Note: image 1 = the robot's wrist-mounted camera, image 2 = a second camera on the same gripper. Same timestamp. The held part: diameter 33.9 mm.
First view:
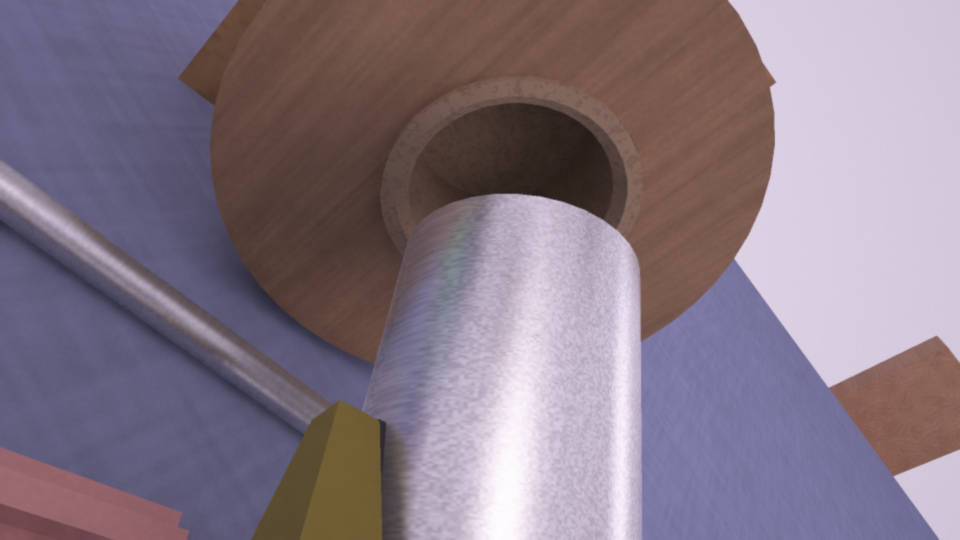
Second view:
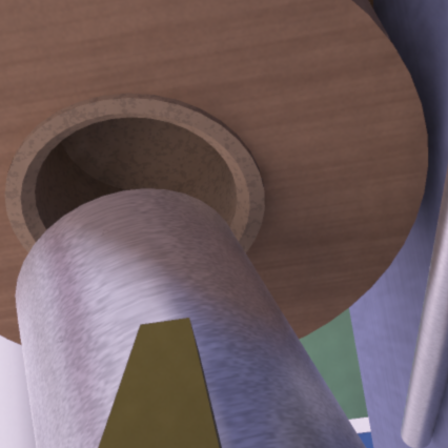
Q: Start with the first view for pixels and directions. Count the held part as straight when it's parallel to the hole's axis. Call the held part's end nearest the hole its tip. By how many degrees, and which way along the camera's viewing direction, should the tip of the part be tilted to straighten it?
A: 12° away from the camera
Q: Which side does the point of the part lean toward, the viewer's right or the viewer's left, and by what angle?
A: The viewer's right, 12°
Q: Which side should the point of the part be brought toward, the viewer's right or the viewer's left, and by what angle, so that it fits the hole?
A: The viewer's left, 12°
